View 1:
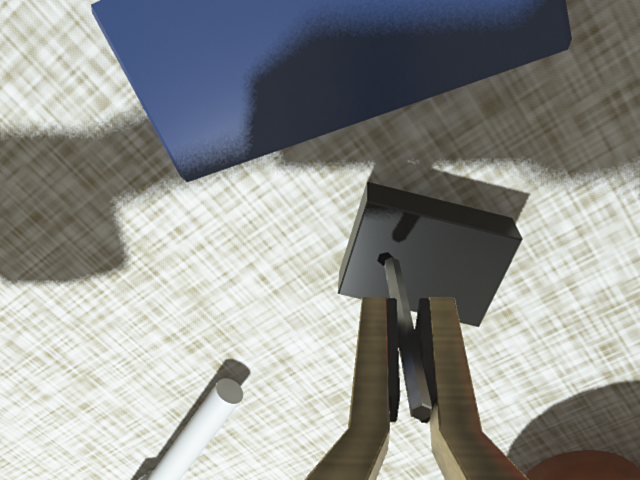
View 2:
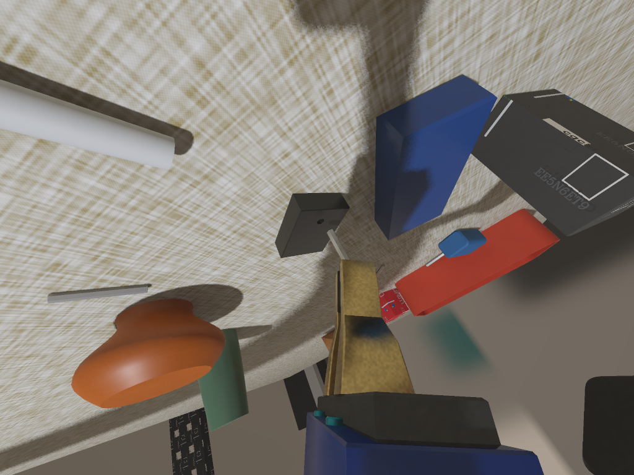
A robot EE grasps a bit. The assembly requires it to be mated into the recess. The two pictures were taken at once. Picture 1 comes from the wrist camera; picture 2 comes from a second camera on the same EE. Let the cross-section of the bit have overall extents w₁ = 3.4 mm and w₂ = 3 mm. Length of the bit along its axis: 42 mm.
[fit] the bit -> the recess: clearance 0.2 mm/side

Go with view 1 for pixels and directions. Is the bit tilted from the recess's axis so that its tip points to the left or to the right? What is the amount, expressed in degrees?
3° left
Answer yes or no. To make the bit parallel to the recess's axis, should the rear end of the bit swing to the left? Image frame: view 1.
yes
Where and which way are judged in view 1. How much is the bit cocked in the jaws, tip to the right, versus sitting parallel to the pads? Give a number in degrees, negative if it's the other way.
-3
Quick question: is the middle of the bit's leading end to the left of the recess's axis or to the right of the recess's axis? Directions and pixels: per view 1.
right
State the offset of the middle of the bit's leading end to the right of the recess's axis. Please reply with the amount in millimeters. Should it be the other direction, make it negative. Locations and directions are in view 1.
1.3
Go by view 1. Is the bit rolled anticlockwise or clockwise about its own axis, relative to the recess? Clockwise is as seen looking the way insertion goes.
anticlockwise
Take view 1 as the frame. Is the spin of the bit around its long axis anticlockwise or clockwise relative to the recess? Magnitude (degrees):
16° anticlockwise
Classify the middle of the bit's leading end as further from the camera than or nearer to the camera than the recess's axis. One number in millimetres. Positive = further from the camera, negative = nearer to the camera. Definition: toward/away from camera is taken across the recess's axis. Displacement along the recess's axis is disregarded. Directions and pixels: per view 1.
-2.2
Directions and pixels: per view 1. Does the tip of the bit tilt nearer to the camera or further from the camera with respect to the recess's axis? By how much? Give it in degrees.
2° further
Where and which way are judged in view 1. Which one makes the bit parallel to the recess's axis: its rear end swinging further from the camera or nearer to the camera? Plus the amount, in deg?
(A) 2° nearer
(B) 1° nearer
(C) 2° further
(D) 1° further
C
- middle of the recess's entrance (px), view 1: [385, 259]
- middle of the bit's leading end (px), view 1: [391, 263]
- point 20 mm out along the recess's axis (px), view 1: [388, 314]
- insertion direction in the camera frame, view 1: [0.07, -0.50, 0.86]
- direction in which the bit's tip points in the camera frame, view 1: [0.02, -0.46, 0.89]
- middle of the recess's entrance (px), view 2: [320, 221]
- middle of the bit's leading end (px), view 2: [329, 231]
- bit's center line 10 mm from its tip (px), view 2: [340, 249]
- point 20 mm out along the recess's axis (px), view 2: [340, 258]
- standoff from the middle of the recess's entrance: 5.5 mm
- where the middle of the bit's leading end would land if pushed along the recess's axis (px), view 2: [324, 221]
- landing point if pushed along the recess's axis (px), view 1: [390, 250]
